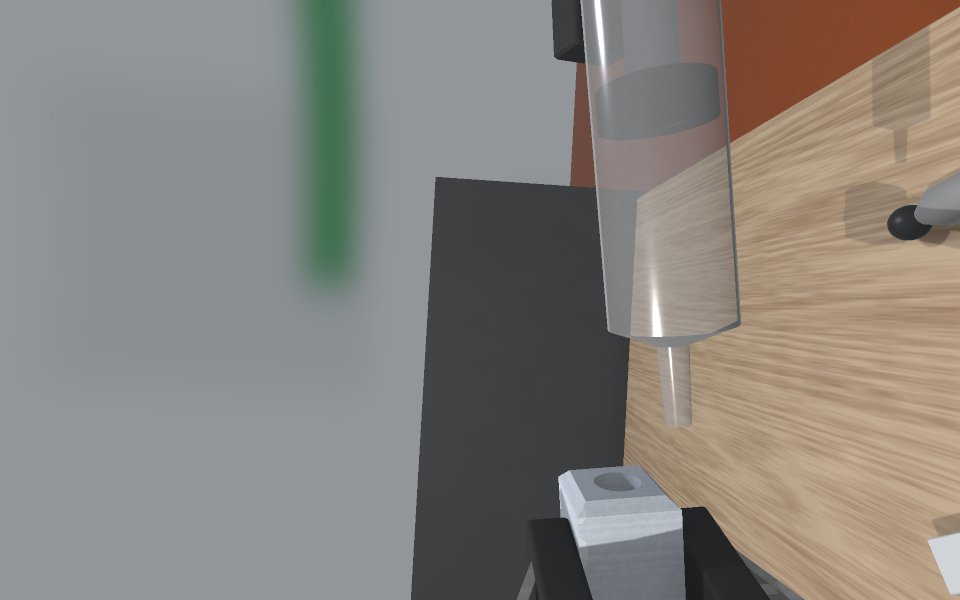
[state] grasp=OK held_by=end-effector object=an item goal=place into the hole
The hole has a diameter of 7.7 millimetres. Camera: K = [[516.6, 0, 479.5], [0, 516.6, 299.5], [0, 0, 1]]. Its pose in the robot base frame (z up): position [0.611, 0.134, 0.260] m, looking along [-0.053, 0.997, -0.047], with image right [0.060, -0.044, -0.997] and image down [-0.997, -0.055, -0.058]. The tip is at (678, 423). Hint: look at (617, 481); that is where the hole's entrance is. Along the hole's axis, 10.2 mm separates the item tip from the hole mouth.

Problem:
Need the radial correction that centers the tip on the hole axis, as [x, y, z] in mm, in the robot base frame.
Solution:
[-1.2, 3.6, 9.3]
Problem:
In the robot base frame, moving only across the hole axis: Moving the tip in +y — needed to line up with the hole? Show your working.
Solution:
Move right ≈ -10.0 mm, along [0.12, -0.33, -0.93]
Move away from the camera ≈ 0.2 mm, along [0.04, 0.94, -0.33]
y: -10.0 × -0.33 + 0.2 × 0.94 = 3.5 mm
Answer: Yes
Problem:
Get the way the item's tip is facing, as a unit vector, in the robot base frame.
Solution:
[-0.99, 0.01, -0.16]
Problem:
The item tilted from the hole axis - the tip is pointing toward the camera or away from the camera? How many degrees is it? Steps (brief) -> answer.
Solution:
Tip at (678, 423)
50 mm back along its center line: (655, 105)
If it were straight, that would be at (665, 106)
The difference has a component of 2.5 px toward the camera
At about 1.86 px/mm, that's 2.5 / 1.86 = 1.3 mm
Its back end leans asin(1.3 / 50) = 1° that way, so its tip points away from the camera
Answer: Away, 1°
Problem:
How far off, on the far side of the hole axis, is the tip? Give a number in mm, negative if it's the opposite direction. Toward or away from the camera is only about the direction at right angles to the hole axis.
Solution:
-0.2
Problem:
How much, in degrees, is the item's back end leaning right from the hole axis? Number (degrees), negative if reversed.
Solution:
-2
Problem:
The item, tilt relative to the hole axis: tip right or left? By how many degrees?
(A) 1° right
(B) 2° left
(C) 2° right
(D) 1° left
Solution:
C
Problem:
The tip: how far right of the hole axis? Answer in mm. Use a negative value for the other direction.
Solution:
+10.0
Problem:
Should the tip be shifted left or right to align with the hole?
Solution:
Left
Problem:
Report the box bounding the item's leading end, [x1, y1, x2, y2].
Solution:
[665, 419, 691, 427]
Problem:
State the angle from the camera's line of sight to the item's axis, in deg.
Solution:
71°
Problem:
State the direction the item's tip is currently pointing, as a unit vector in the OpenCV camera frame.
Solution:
[0.10, 0.99, 0.07]
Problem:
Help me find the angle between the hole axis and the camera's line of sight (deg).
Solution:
67°
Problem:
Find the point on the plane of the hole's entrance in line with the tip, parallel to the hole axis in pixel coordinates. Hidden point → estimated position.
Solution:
(681, 485)
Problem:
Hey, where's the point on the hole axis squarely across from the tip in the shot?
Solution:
(614, 421)
